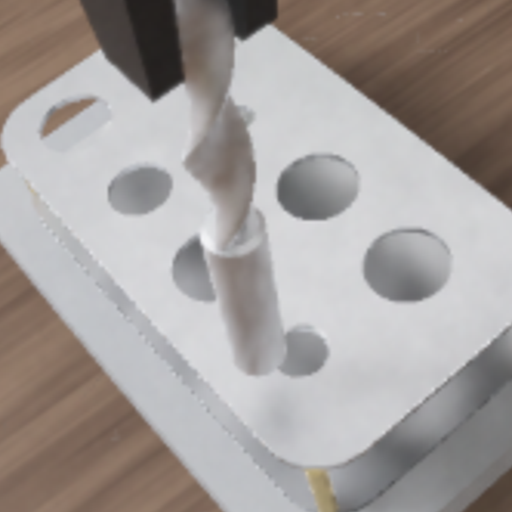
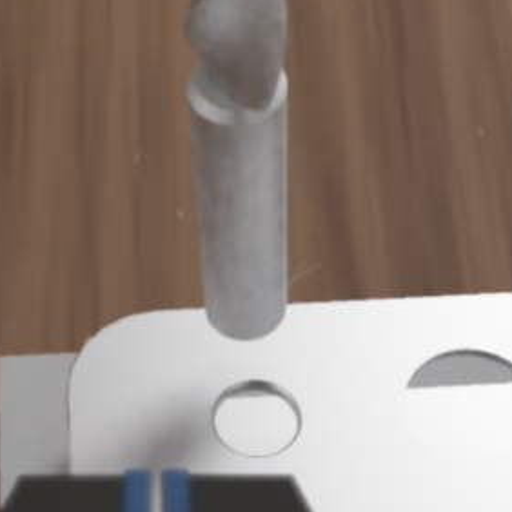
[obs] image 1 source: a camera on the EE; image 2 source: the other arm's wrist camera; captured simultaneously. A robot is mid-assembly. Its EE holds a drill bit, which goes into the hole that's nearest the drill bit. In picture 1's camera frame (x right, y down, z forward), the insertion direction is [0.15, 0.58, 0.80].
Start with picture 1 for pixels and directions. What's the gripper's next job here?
Tilt the drill bit's tail end 3.4° to the left and 3.5° further from the camera, pivoting on its lower end. Shift the drill bit 9.3 mm to the right and 5.7 mm further from the camera. Then guide it straight in.
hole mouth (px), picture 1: (300, 350)
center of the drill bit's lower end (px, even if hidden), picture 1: (259, 353)
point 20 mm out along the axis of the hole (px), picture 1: (288, 306)
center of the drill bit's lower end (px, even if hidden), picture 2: (245, 311)
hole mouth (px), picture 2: (256, 418)
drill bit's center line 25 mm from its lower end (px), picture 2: (241, 211)
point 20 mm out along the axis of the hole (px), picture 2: (264, 346)
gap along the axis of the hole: 13.8 mm
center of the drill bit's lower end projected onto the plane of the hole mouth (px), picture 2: (241, 360)
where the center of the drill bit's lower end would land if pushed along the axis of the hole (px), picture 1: (269, 382)
